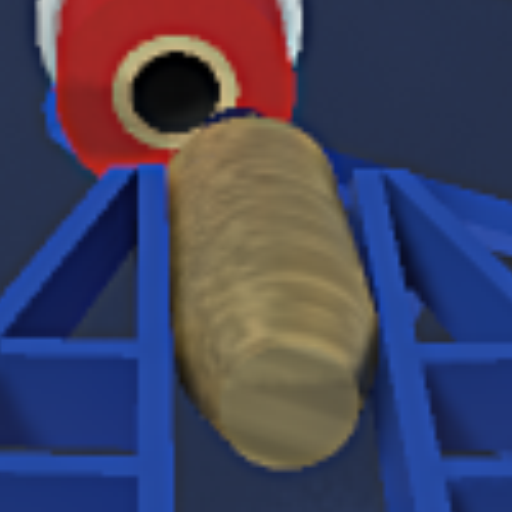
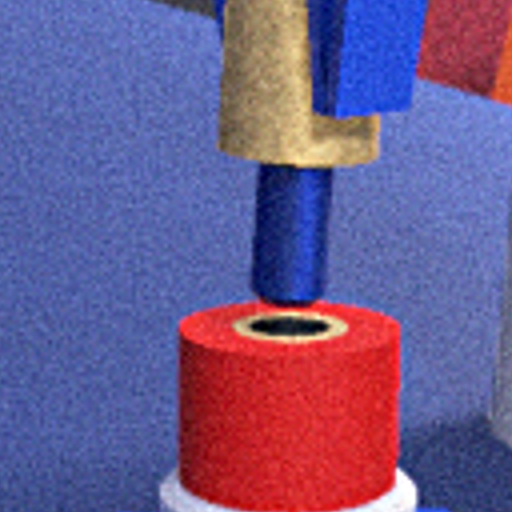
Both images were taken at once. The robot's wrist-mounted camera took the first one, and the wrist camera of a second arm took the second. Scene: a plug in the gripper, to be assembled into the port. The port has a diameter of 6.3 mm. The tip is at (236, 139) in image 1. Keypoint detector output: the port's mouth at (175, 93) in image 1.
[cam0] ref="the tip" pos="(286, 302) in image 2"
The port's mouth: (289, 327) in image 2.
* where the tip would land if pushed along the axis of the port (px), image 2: (286, 343)
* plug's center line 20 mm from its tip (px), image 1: (259, 254)

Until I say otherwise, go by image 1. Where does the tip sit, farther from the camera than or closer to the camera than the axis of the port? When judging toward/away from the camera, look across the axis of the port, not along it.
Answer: farther

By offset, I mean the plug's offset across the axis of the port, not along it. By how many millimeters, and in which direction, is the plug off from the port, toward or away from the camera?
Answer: 2.7 mm away from the camera

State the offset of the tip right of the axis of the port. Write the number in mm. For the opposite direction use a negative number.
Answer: 3.9

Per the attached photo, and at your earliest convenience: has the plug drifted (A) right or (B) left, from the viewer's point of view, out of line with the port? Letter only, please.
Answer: A

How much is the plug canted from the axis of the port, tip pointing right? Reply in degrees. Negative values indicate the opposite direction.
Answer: -1
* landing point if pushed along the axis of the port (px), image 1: (234, 122)
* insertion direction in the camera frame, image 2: [0.00, 0.99, 0.13]

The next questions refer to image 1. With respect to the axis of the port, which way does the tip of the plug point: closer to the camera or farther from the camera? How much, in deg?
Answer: 3 degrees farther

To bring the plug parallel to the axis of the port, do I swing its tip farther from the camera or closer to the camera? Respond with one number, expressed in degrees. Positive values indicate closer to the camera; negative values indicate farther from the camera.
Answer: 3
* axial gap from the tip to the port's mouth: 3.1 mm
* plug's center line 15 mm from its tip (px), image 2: (300, 96)
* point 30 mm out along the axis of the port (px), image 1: (189, 291)
